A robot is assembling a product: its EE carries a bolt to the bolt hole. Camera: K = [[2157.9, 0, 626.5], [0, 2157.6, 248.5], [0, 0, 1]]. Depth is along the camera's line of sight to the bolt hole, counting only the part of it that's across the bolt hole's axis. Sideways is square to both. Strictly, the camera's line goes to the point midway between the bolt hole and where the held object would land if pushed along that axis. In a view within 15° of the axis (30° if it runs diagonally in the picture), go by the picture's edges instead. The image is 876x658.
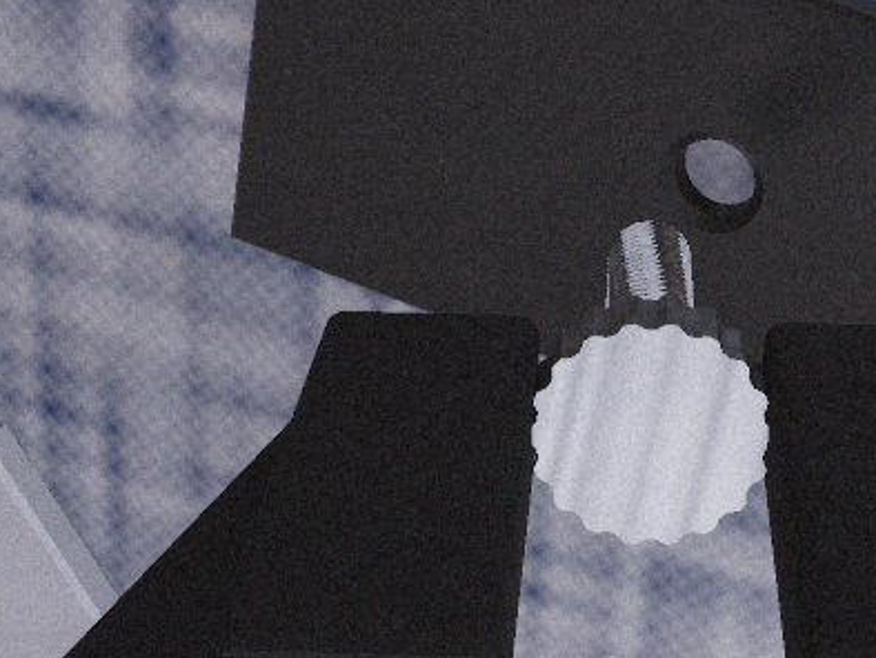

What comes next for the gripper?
Tilt the bolt's tail end 13 degrees left and 17 degrees away from the camera, pivoting on its tip. Then guide it straight in.
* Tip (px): [649, 257]
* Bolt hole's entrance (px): [710, 183]
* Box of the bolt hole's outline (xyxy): [671, 144, 750, 221]
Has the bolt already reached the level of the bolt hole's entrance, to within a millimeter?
No
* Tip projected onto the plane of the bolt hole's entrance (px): [711, 180]
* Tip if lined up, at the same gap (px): [648, 259]
